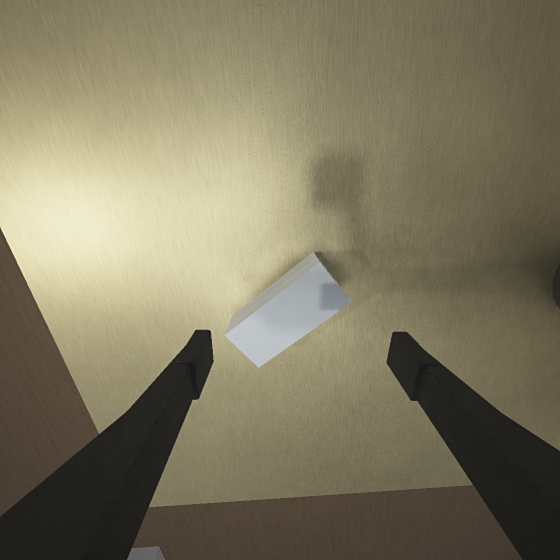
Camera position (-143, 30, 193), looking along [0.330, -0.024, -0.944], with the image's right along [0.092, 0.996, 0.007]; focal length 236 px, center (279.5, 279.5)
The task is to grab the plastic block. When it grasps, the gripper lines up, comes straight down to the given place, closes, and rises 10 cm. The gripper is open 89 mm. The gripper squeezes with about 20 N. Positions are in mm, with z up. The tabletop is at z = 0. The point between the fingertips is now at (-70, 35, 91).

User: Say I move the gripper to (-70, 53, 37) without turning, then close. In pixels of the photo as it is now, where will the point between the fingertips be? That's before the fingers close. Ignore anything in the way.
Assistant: (319, 300)

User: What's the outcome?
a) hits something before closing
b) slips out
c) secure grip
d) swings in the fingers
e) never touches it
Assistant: e
